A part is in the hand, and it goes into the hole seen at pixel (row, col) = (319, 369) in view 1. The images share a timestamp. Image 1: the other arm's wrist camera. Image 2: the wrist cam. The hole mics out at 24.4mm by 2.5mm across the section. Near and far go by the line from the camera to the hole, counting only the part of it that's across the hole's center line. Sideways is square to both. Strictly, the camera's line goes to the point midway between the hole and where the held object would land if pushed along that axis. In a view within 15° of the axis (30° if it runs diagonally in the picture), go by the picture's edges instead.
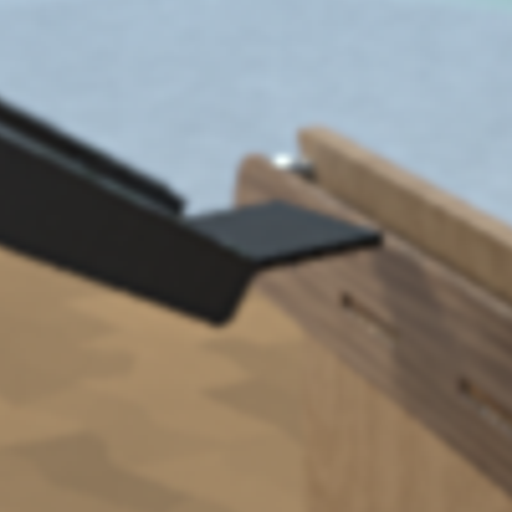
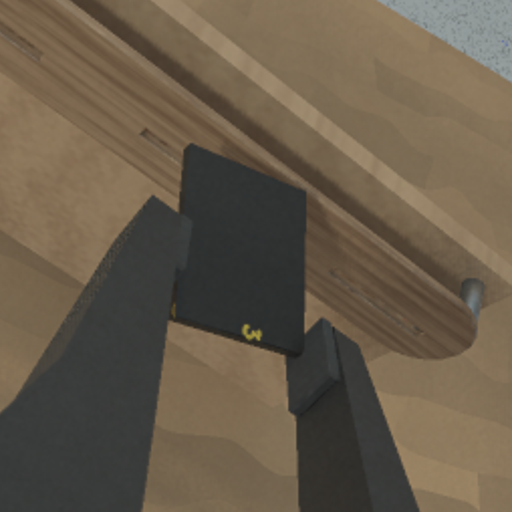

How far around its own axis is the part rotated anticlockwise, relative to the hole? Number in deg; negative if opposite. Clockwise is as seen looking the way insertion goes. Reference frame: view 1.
-1
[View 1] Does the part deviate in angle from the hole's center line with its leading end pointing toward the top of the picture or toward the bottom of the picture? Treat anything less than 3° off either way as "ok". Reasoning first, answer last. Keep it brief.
Leading end at (330, 222)
10 mm back along its center line: (274, 233)
If it were straight, that would be at (263, 228)
The difference has a component of 5.9 px toward the bottom of the picture
At about 7.06 px/mm, that's 5.9 / 7.06 = 0.8 mm
Its tail end leans asin(0.8 / 10) = 5° that way, so its leading end points toward the top of the picture
Answer: up
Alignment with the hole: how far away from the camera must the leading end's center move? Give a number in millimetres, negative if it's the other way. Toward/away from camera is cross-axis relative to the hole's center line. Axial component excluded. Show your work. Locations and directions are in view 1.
View 1: leading end at (330, 222), hole at (369, 319)
View 2: leading end at (247, 169), hole at (195, 170)
Let g be the gap along the axis, d the offset away from view 1's camera, and s the offset downward in view 1
s ≈ -14.8 mm
In view 1 it looks 3.9 mm out along the axis: 0.94 g + 0.33 d + 0.01 s = 3.9
In view 2 it looks 7.8 mm across the axis (right is positive): -1.0 d + 0.08 s = 7.8
Solving: g = 7.5 mm, d = -9.0 mm
Answer: 9.0
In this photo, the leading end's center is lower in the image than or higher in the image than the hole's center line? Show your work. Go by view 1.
Leading end at (330, 222), hole at (369, 319)
Gap along the axis ≈ 7.5 mm
Pushed straight in, it lands at (379, 217)
Its miss has a component of 100.2 px toward the top of the picture
Scale that way ≈ 6.77 px/mm
Offset = 100.2 / 6.77 = 14.8 mm
Answer: higher
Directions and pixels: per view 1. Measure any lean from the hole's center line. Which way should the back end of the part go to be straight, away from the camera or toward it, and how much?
Away from the camera, 18 degrees.
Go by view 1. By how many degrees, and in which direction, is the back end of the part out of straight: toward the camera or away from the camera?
18°, toward the camera
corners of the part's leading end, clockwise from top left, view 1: (279, 199), (384, 232), (384, 246), (279, 212)
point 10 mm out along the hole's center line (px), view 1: (305, 327)
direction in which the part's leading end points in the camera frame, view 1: [0.69, -0.13, 0.71]
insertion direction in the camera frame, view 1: [0.89, -0.08, 0.45]
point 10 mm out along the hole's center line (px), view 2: (176, 207)
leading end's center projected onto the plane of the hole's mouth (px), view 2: (260, 141)
